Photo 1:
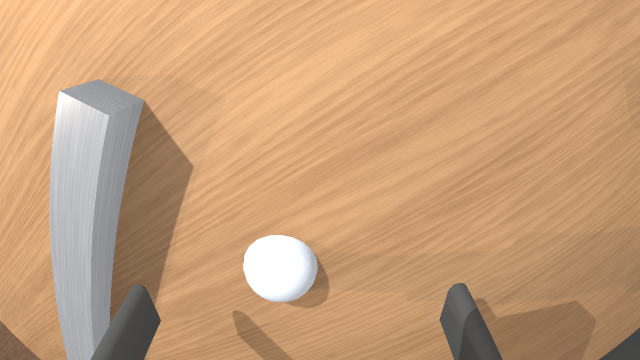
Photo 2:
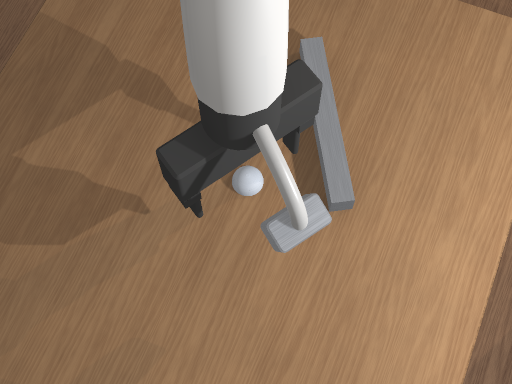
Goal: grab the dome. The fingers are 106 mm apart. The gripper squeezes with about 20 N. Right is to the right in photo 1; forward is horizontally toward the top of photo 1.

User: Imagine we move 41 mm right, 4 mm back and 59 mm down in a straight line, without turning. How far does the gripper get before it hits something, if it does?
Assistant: About 40 mm
